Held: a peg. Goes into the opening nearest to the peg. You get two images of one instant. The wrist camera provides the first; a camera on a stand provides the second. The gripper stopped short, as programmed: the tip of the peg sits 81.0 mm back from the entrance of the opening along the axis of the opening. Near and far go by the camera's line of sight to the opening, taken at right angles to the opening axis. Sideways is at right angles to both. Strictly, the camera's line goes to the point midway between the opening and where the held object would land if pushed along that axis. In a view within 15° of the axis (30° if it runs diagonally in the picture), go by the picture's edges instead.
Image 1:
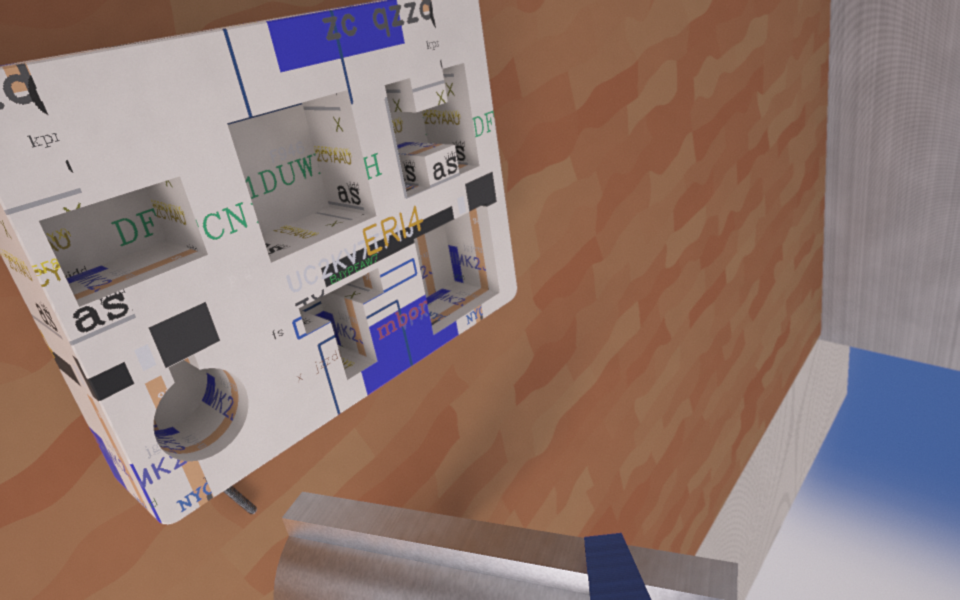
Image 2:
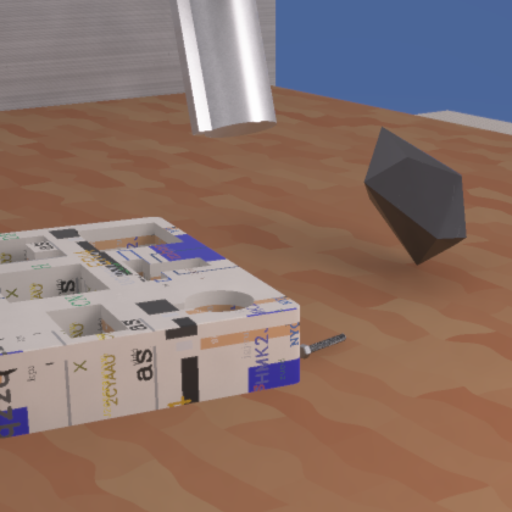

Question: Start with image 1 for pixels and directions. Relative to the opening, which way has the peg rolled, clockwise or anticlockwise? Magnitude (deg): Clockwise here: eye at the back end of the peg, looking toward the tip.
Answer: 1.0 degrees anticlockwise
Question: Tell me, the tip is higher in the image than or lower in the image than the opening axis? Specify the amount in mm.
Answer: 14.3 mm lower
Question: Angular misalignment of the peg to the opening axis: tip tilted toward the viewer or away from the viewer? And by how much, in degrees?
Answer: 8.7 degrees toward
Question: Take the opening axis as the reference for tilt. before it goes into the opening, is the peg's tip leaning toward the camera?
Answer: yes
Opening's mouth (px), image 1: [203, 414]
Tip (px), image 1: [316, 567]
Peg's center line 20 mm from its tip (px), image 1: [388, 582]
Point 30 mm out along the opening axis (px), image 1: [249, 445]
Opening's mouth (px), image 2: [219, 300]
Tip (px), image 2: [240, 129]
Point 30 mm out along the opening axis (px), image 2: [218, 238]
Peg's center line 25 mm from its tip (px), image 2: [230, 72]
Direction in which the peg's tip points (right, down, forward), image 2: [0.17, 0.99, 0.01]
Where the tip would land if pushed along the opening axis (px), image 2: [243, 306]
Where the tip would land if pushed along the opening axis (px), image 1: [173, 451]
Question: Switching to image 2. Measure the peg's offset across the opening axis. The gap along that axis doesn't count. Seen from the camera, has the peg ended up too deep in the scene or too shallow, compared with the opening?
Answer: Too shallow
